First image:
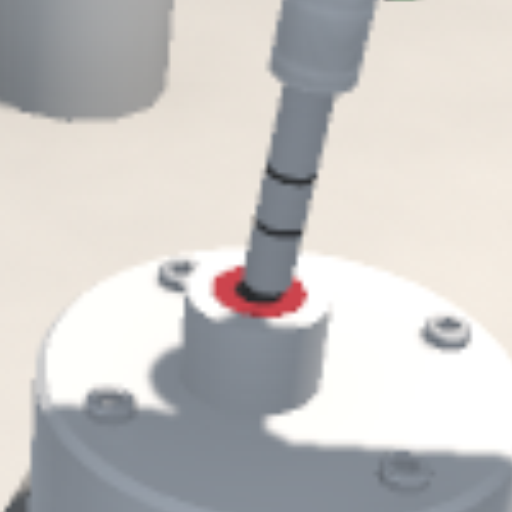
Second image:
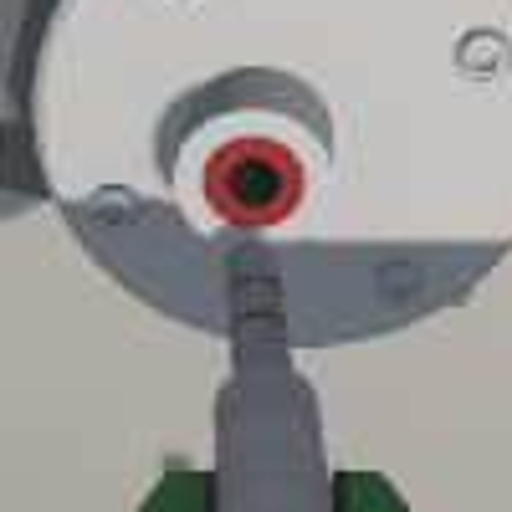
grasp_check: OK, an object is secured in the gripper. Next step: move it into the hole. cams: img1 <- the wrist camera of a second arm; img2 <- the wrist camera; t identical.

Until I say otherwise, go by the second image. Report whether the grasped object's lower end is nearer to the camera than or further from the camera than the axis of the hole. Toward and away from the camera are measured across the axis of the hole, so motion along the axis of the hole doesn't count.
further

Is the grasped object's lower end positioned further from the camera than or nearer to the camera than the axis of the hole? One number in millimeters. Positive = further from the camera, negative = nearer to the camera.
7

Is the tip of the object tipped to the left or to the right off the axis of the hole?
left

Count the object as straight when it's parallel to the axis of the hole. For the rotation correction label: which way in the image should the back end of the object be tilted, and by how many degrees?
Left, 5°
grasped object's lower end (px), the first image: [265, 285]
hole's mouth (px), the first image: [259, 291]
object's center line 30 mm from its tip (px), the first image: [313, 73]
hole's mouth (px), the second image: [253, 182]
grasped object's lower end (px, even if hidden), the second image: [251, 259]
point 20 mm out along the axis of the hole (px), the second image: [246, 266]
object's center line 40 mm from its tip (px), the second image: [271, 470]
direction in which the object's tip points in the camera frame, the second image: [-0.08, -0.43, 0.90]
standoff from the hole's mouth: 6 mm
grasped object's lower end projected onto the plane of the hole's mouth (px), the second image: [253, 236]
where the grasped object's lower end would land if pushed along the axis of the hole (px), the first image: [260, 322]
